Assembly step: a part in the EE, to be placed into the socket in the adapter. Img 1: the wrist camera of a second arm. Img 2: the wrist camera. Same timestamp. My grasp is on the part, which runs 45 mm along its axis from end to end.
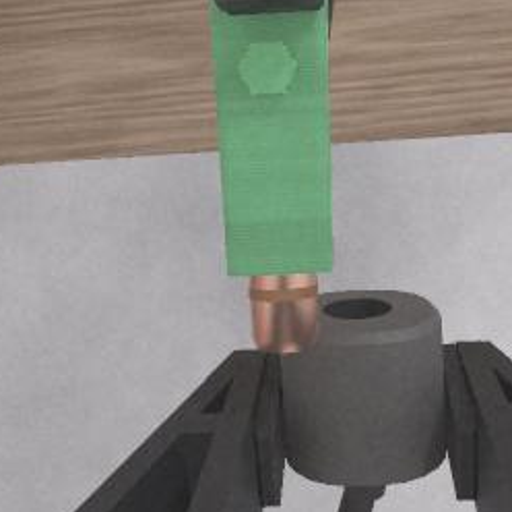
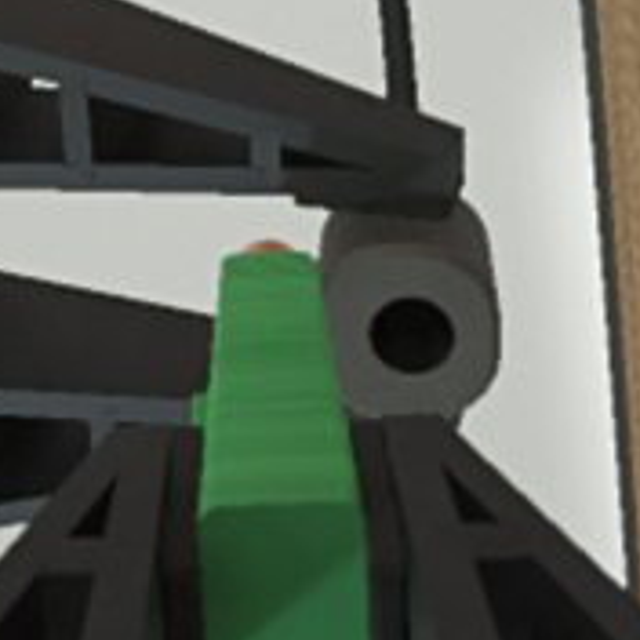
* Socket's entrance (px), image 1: [357, 308]
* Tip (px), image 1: [286, 346]
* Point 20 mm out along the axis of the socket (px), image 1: [349, 137]
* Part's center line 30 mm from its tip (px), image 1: [272, 46]
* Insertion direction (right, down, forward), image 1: [0.05, 1.00, 0.06]
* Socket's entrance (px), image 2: [411, 336]
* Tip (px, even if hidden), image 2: [268, 267]
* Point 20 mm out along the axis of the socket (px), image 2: [414, 460]
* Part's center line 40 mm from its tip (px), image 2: [281, 538]
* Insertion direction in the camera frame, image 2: [0.14, -0.26, 0.96]
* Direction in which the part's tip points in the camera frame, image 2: [0.02, -0.25, 0.97]
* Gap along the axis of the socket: 0 mm
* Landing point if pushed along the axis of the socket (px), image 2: [268, 264]
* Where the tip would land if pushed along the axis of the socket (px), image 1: [286, 350]

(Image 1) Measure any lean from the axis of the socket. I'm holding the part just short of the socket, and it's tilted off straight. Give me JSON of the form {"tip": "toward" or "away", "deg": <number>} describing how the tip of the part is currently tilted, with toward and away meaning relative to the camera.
{"tip": "toward", "deg": 7}

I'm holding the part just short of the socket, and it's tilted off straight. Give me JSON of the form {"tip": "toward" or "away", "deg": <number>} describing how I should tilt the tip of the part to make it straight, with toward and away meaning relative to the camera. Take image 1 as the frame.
{"tip": "away", "deg": 7}

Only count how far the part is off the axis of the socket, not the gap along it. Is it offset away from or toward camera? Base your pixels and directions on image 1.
Toward

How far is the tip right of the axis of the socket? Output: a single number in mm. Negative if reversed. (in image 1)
-8

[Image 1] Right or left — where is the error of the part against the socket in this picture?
Left
